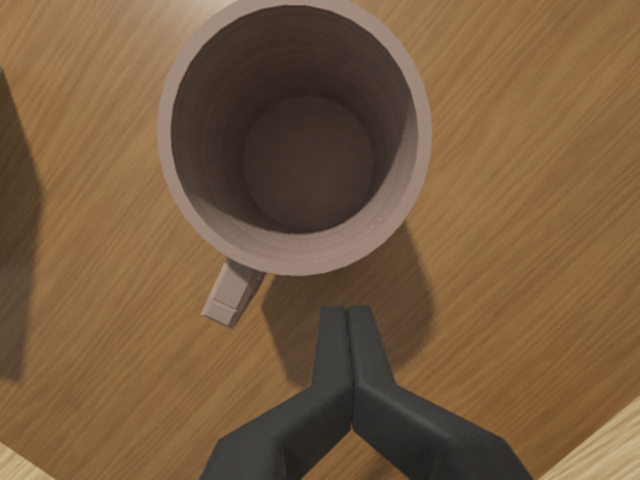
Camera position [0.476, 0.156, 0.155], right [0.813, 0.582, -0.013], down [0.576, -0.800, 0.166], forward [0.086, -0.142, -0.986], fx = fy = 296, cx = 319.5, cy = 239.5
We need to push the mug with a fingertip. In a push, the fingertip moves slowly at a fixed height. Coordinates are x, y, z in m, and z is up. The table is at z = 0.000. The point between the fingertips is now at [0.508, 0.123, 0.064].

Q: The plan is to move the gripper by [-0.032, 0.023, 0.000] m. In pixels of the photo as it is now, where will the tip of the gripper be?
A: [305, 215]

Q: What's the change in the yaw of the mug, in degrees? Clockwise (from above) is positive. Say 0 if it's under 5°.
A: 0

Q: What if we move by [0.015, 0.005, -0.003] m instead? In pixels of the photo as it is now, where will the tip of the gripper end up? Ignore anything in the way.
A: [388, 338]

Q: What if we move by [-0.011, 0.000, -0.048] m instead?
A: [320, 271]

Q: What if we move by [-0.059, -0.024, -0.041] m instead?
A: [204, 255]

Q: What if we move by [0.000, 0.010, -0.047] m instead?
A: [350, 268]

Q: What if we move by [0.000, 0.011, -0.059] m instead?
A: [349, 260]

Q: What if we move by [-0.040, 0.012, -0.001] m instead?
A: [266, 228]
